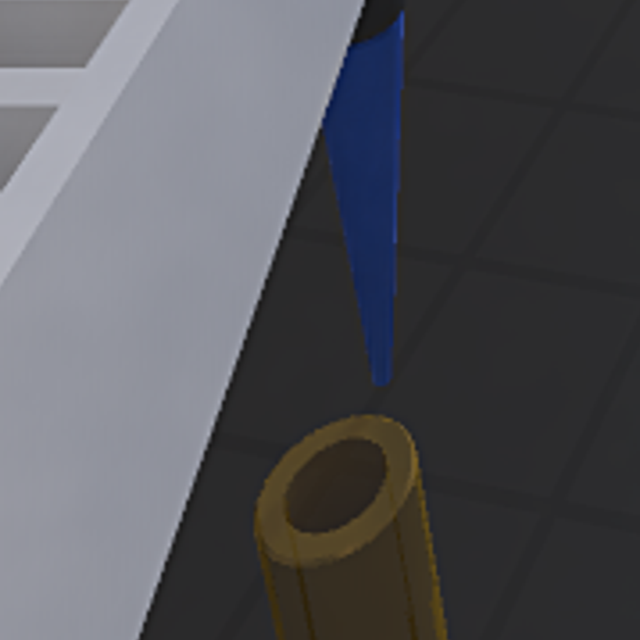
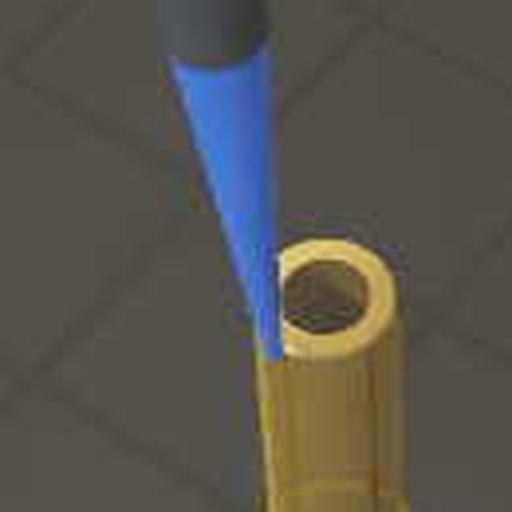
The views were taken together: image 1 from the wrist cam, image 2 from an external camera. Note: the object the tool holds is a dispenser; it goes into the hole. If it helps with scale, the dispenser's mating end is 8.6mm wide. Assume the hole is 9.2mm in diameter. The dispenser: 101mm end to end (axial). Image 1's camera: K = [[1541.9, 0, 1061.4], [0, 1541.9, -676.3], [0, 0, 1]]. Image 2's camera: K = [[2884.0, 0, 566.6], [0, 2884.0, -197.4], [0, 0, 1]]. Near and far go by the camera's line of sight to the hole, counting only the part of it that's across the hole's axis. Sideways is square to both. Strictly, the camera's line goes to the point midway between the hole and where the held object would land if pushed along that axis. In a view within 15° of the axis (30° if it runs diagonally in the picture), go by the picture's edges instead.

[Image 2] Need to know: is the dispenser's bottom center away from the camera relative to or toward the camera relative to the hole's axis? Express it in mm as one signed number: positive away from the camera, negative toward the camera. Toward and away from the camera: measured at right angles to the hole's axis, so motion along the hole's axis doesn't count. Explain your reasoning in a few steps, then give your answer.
Image 2: bottom at (274, 353), hole at (325, 296)
Image 1: bottom at (382, 378), hole at (336, 484)
Let g be the gap along the axis, d the offset away from image 2's camera, and s the offset to the right in image 2
s ≈ -5.3 mm
In image 2 it looks -5.1 mm out along the axis: 0.58 g + 0.81 d + 0.01 s = -5.1
In image 1 it looks 6.9 mm out along the axis: 0.65 g - 0.76 d + 0.04 s = 6.9
Solving: g = 2.0 mm, d = -7.7 mm
Answer: -7.7
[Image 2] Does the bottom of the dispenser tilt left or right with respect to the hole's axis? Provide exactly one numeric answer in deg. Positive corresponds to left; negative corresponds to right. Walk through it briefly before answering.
Bottom at (274, 353)
30 mm back along its center line: (238, 153)
If it were straight, that would be at (259, 161)
The difference has a component of 20.9 px left
At about 11.2 px/mm, that's 20.9 / 11.2 = 1.9 mm
Its back end leans asin(1.9 / 30) = 4° that way, so its bottom points right
Answer: -4
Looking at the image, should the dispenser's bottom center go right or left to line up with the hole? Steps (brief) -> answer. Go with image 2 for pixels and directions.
Bottom at (274, 353), hole at (325, 296)
Gap along the axis ≈ 2.0 mm
Pushed straight in, it lands at (275, 365)
Its miss has a component of 54.3 px left
Scale that way ≈ 10.19 px/mm
Offset = 54.3 / 10.19 = 5.3 mm
Answer: Right
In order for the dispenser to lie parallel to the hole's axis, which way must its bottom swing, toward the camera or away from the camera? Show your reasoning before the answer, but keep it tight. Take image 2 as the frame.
Bottom at (274, 353)
30 mm back along its center line: (238, 153)
If it were straight, that would be at (259, 161)
The difference has a component of 10.0 px away from the camera
At about 8.79 px/mm, that's 10.0 / 8.79 = 1.1 mm
Its back end leans asin(1.1 / 30) = 2° that way, so its bottom points toward the camera
Answer: Away
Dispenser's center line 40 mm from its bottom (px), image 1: (358, 64)
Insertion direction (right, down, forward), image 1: [0.00, 0.96, 0.29]
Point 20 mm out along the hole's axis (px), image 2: (318, 172)
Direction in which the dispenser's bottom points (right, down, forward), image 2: [0.04, 0.73, 0.68]
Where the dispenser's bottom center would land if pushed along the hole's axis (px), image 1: (384, 393)
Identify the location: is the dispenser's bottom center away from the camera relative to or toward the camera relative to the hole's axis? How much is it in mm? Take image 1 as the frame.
Away, 7.5 mm
